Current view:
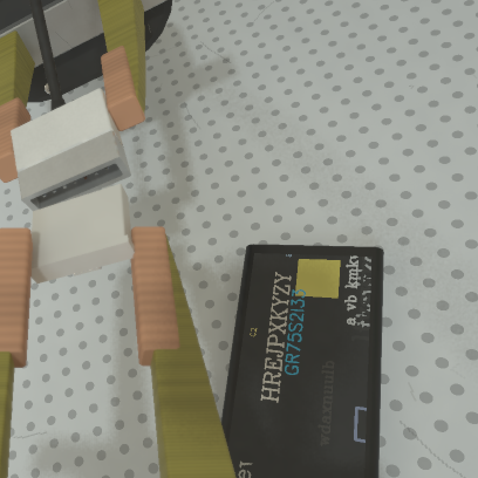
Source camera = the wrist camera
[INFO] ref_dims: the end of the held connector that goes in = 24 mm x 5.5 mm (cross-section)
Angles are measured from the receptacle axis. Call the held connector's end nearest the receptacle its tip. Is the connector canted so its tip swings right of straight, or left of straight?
Right
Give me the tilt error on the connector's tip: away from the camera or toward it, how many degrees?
Away from the camera, 10°
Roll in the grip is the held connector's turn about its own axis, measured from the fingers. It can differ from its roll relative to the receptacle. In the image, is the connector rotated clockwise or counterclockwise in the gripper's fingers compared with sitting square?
counterclockwise
